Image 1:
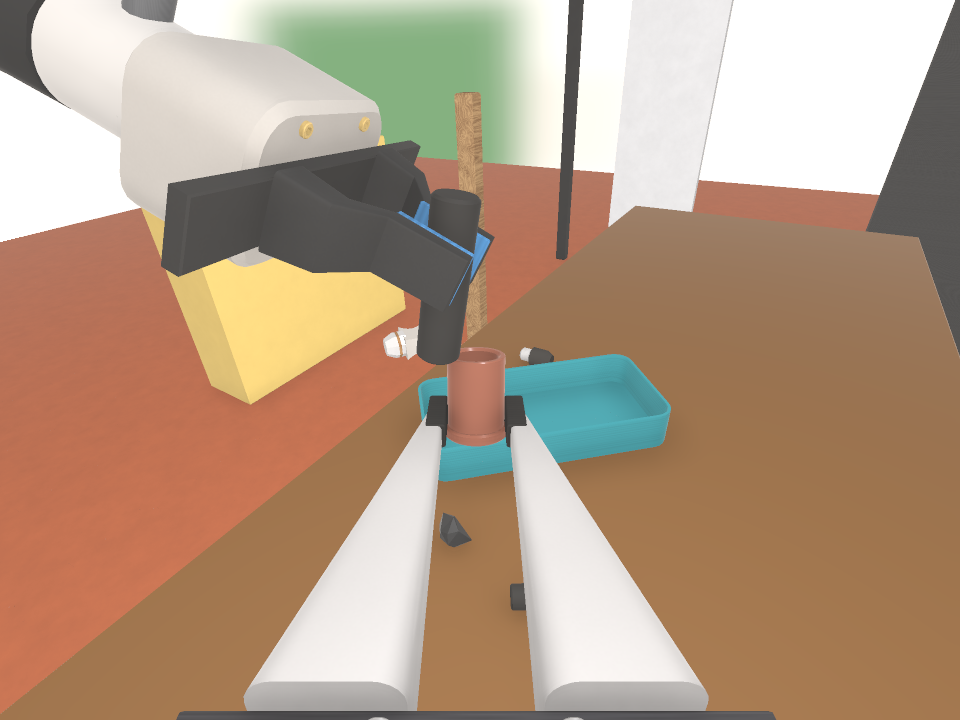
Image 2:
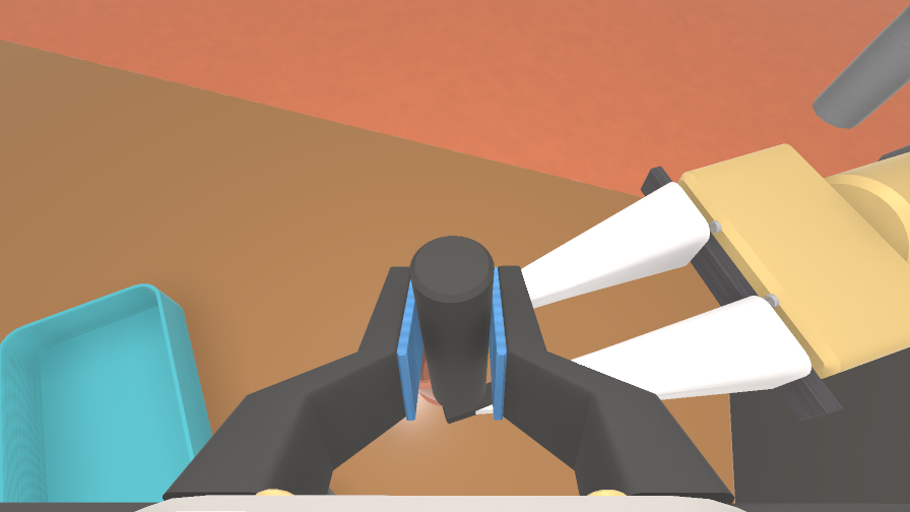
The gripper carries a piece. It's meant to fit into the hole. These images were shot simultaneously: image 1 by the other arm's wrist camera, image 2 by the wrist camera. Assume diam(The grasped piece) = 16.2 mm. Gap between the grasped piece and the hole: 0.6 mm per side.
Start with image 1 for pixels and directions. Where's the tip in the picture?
(437, 354)
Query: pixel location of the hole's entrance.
(476, 354)
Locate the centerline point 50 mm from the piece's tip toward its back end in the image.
(453, 222)
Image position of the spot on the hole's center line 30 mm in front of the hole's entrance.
(476, 277)
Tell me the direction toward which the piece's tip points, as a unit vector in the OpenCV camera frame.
[-0.14, 0.85, 0.50]
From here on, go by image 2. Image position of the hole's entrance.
(424, 352)
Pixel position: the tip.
(458, 385)
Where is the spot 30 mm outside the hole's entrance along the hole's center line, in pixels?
(390, 323)
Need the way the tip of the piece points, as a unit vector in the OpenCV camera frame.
[0.02, 0.63, 0.78]
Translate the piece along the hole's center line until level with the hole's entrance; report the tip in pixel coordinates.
(460, 386)
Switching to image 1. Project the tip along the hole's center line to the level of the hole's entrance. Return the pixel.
(437, 360)
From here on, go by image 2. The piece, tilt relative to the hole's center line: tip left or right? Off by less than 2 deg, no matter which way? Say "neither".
left
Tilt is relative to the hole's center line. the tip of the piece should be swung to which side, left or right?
right
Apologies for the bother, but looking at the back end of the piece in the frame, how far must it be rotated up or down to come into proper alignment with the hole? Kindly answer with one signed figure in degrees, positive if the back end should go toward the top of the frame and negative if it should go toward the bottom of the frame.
-12°
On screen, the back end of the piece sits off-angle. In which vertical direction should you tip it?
Down
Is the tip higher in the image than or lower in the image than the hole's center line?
lower
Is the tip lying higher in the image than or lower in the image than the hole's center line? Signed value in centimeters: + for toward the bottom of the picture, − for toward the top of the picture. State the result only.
1.12
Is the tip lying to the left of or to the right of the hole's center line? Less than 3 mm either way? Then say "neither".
right
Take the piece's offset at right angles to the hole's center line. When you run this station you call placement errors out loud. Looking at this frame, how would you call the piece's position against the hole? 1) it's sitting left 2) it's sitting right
2
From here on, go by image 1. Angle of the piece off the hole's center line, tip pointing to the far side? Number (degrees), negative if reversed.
14
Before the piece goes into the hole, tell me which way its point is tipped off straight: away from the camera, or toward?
Away
